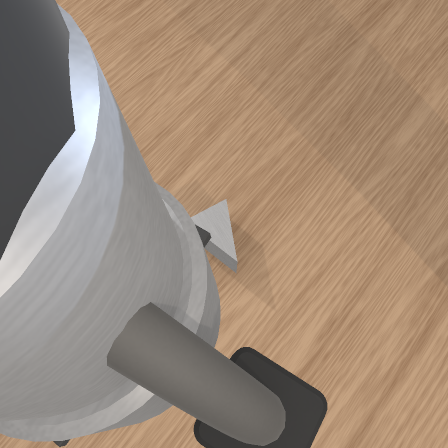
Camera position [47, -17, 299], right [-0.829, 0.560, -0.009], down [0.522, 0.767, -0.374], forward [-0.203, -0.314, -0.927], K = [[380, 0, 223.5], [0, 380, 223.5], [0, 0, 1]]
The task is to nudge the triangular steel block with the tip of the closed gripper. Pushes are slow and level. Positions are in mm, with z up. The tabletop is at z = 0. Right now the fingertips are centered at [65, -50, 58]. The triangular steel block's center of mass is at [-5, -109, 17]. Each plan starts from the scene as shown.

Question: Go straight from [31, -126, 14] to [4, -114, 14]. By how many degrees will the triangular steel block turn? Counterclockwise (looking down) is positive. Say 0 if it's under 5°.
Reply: -29

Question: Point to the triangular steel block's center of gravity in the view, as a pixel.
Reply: [216, 234]

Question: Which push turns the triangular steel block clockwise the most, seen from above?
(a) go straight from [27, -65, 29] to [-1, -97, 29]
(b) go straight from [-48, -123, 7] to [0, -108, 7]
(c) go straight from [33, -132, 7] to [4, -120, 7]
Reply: (c)

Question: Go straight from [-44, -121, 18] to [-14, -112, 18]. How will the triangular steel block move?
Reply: It slides, and turns counterclockwise by about 25° (seen from above).

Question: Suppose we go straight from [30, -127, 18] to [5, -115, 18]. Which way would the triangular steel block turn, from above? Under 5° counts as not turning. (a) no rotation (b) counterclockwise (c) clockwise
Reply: c

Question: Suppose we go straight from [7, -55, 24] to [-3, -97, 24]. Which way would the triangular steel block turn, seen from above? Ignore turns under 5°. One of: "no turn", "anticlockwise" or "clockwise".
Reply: anticlockwise
